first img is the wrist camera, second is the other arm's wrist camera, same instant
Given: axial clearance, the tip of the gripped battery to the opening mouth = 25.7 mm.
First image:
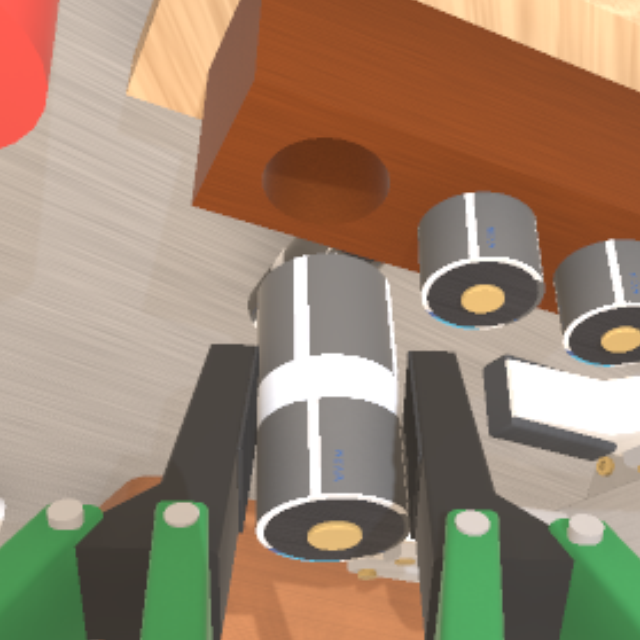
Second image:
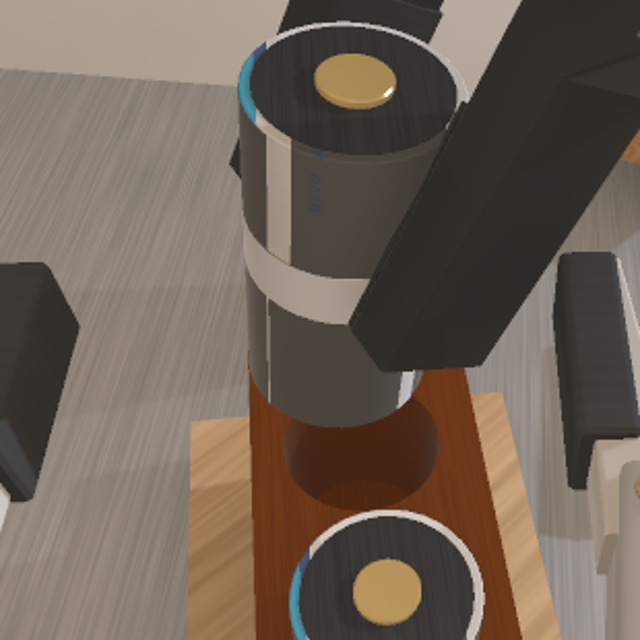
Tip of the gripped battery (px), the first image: (324, 295)
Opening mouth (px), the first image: (326, 183)
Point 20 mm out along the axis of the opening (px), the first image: (324, 260)
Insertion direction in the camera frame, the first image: [0.00, -0.83, 0.56]
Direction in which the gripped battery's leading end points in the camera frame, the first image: [-0.06, -0.80, 0.59]
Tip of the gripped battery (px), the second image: (337, 356)
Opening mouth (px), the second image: (362, 442)
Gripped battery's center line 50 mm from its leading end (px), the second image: (355, 85)
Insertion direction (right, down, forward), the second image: [-0.07, 0.68, 0.73]
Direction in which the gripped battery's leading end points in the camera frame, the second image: [-0.14, 0.66, 0.74]
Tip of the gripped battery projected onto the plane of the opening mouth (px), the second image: (341, 453)
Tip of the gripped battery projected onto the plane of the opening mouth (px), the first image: (326, 196)
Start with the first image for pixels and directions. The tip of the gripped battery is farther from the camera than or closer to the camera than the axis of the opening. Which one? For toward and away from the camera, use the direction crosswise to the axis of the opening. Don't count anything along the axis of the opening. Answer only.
Farther
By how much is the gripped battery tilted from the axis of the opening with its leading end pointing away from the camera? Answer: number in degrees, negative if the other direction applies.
3
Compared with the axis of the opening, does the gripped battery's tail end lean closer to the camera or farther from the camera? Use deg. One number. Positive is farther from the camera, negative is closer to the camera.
-3
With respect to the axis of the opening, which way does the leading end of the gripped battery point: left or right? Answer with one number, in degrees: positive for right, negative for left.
-3
